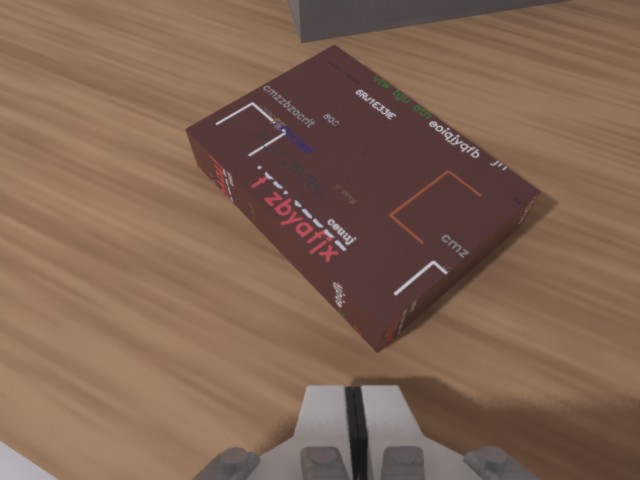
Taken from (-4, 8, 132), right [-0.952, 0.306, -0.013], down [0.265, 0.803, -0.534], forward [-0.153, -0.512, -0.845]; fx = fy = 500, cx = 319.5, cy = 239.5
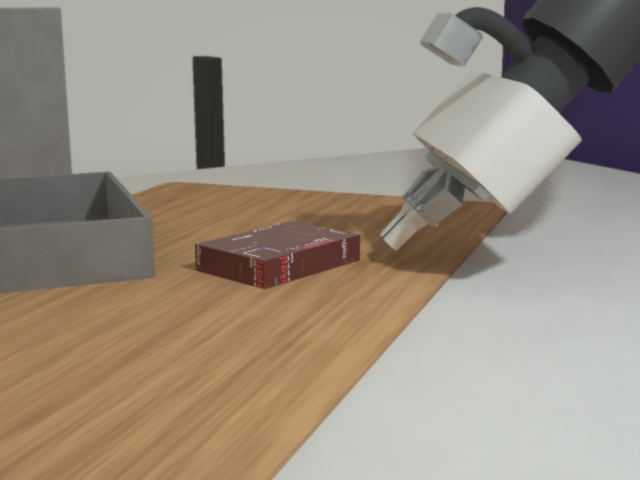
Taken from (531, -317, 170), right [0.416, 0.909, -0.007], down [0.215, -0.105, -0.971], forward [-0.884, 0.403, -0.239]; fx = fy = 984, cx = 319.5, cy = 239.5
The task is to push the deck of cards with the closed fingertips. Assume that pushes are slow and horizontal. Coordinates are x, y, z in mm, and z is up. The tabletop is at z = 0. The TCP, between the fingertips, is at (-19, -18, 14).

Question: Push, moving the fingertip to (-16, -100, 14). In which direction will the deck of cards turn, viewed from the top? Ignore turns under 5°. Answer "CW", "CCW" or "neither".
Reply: CW

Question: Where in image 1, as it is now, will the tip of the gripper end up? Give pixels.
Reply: (255, 154)

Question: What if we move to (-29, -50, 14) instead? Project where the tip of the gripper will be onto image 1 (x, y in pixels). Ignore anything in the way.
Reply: (347, 274)

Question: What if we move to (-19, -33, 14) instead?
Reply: (332, 345)

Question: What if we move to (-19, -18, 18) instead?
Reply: (353, 400)
